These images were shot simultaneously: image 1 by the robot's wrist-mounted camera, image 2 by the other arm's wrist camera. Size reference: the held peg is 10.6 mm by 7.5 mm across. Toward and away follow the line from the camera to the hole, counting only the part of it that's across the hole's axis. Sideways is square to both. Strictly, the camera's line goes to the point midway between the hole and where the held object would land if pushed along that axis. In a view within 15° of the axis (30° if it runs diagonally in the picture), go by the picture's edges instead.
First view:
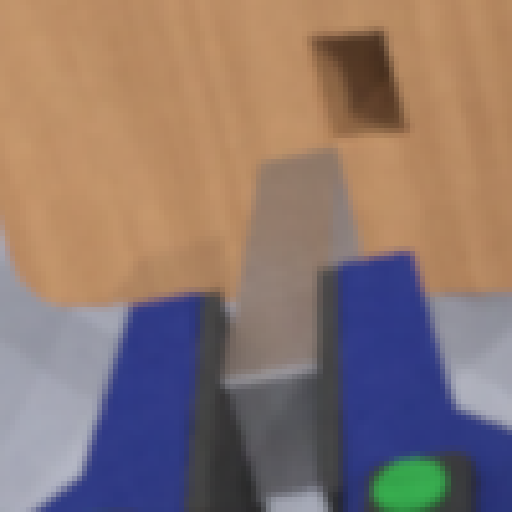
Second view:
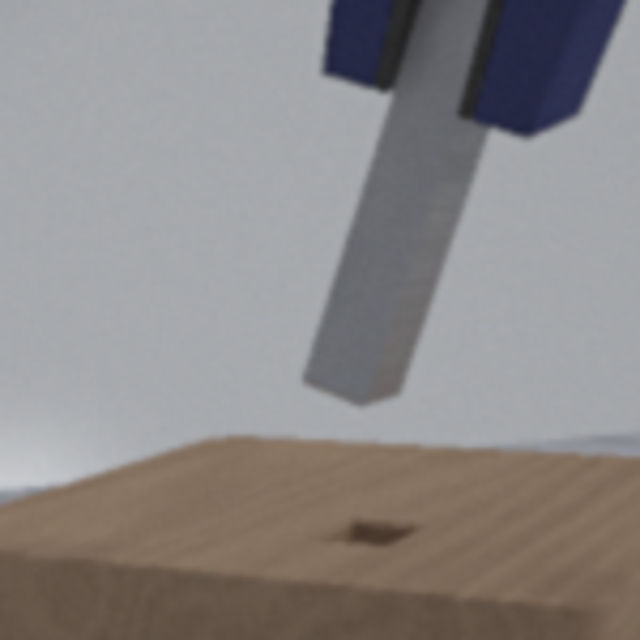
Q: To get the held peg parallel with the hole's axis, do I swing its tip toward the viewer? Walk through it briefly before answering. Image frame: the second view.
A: If it were straight, the held peg would be seen about 83° from end-on
It's seen about 77° from end-on
Its back end leans 83 - 77 = 6° toward the viewer, so its tip points away from the viewer
So: yes
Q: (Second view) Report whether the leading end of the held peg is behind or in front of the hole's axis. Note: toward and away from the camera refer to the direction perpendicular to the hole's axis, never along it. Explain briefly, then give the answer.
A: The second view: tip at (350, 391), hole at (368, 531)
The first view: tip at (311, 202), hole at (356, 88)
Let g be the gap along the axis, d the offset away from the second view's camera, and s the offset to the right in the second view
s ≈ -1.8 mm
In the second view it looks 15.1 mm out along the axis: 0.98 g + 0.21 d = 15.1
In the first view it looks 3.7 mm across the axis (right is positive): -0.95 d + 0.32 s = 3.7
Solving: g = 16.4 mm, d = -4.5 mm
So: in front
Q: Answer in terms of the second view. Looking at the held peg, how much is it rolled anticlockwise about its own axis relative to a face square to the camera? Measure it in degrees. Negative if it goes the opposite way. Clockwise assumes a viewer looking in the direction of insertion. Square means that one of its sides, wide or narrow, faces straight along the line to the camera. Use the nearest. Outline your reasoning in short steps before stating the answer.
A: Across its tip, its midline runs from (323, 380) to (378, 402)
Square to the camera, that would run from (320, 381) to (380, 400)
So it's rolled about 19° clockwise
So: -19
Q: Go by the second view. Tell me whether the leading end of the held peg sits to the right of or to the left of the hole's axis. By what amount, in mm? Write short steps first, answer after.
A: Tip at (350, 391), hole at (368, 531)
Gap along the axis ≈ 16.4 mm
Pushed straight in, it lands at (351, 540)
Its miss has a component of 16.7 px to the left
Scale that way ≈ 9.18 px/mm
Offset = 16.7 / 9.18 = 1.8 mm
So: left, 1.8 mm
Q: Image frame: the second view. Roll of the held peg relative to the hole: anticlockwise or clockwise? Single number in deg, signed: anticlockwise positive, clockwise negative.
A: 0
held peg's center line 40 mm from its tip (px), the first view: (290, 411)
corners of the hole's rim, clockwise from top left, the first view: (307, 40), (382, 33), (406, 135), (332, 141)
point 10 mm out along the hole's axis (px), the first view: (322, 128)
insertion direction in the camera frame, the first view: [0.36, -0.40, 0.84]
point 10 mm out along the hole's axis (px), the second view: (367, 443)
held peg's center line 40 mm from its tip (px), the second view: (472, 20)
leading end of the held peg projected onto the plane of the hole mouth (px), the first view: (367, 131)
